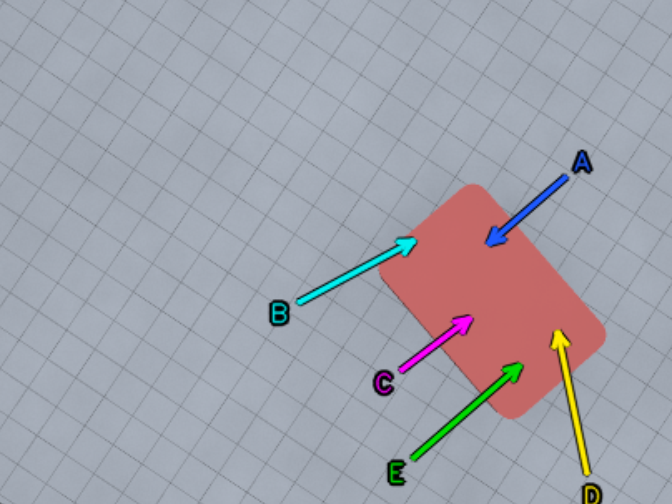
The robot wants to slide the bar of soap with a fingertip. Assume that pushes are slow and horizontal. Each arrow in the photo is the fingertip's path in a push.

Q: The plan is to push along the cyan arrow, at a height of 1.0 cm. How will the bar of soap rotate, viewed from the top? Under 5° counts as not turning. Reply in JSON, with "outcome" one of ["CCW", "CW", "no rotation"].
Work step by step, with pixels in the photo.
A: The push goes from (299, 302) to (412, 241).
In the photo, it goes mostly right.
The center of mass is at (489, 301).
The push's line passes above the center of mass.
Pushing right, above the center of mass, turns it clockwise.
Answer: {"outcome": "CW"}
